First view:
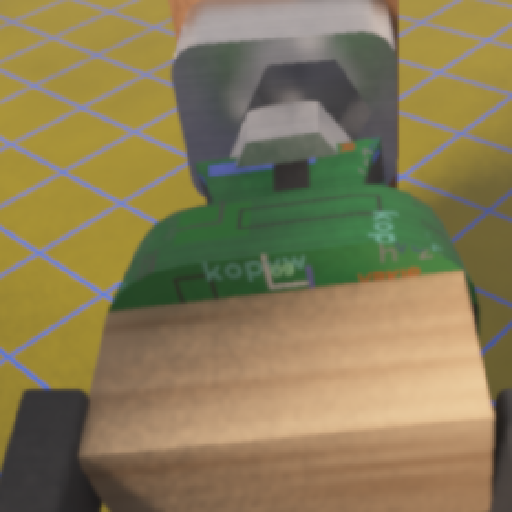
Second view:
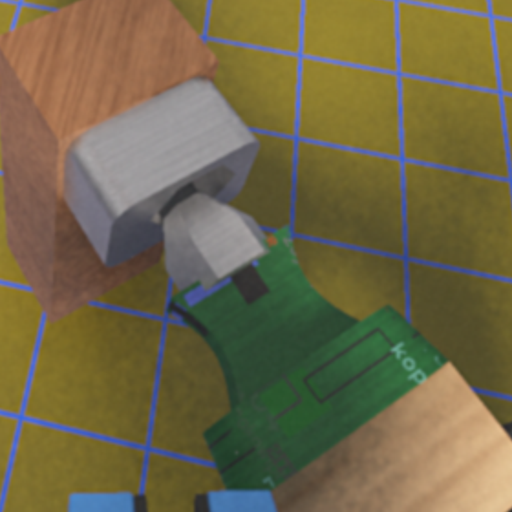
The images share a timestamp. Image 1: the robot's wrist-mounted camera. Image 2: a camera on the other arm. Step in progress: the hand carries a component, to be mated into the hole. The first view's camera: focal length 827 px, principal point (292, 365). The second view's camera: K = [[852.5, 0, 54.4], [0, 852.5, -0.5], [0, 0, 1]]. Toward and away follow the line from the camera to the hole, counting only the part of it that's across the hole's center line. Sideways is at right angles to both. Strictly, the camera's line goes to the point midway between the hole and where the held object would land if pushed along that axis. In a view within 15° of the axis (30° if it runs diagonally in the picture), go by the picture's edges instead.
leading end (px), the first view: (292, 127)
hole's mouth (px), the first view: (305, 116)
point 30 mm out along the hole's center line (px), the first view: (305, 200)
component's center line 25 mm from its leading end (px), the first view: (292, 201)
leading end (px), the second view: (184, 206)
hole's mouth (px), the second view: (194, 196)
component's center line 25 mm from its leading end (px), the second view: (243, 292)
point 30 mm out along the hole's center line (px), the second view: (267, 299)
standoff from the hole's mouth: 0.5 mm
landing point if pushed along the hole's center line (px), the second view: (183, 205)
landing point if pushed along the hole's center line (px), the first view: (292, 126)
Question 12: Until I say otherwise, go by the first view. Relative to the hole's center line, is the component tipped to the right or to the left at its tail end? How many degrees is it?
1° right
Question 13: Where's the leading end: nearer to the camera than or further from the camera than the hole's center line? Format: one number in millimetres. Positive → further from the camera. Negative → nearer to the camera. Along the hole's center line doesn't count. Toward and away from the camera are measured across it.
2.2
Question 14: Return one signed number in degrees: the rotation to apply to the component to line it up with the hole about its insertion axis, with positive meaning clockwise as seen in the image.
4
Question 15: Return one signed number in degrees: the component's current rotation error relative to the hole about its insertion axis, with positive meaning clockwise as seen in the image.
-4
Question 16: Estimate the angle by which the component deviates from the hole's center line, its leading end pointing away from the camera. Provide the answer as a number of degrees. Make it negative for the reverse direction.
-3
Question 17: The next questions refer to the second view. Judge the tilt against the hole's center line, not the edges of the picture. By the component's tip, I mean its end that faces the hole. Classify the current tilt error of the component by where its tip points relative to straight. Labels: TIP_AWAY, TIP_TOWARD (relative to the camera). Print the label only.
TIP_TOWARD
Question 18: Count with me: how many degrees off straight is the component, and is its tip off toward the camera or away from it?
3 degrees, toward the camera.
